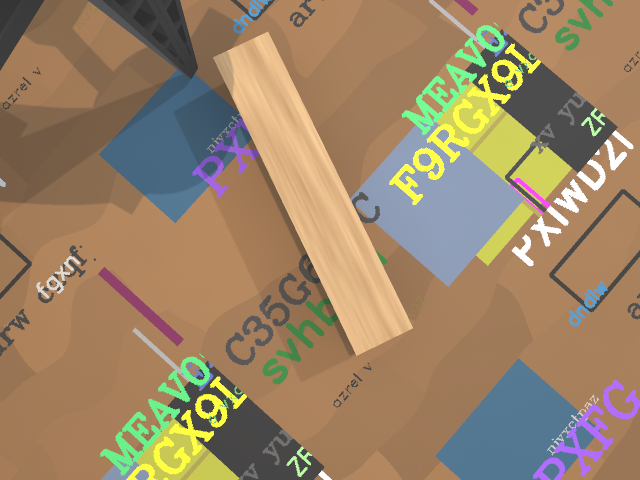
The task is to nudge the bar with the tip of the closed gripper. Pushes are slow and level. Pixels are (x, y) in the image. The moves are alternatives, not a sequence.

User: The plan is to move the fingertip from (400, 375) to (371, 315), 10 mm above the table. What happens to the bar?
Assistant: It slides along with almost no turn.

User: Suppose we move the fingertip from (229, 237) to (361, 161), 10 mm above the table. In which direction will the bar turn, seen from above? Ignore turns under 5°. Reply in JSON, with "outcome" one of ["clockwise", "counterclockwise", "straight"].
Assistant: {"outcome": "clockwise"}

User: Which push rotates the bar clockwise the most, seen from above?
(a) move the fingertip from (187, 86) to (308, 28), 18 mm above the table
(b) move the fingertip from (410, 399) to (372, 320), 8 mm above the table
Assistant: (a)

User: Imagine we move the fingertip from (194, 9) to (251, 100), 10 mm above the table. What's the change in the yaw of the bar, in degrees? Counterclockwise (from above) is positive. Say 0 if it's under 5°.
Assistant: 0

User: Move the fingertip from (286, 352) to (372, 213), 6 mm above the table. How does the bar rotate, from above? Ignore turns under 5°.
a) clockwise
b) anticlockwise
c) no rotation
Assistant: b

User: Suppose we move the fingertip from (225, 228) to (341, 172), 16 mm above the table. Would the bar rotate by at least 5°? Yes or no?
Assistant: Yes

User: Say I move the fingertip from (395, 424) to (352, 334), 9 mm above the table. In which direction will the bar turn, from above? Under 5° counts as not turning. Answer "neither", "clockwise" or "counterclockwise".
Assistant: neither

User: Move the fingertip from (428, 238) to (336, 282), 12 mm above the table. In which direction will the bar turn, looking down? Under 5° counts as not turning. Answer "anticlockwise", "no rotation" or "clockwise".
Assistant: clockwise

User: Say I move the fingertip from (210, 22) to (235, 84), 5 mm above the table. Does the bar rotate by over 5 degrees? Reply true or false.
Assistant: false

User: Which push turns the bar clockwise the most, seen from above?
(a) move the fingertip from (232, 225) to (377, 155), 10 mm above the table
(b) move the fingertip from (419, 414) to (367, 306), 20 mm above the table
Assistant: (a)

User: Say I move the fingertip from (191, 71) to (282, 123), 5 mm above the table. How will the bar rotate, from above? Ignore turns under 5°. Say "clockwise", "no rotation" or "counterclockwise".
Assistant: clockwise
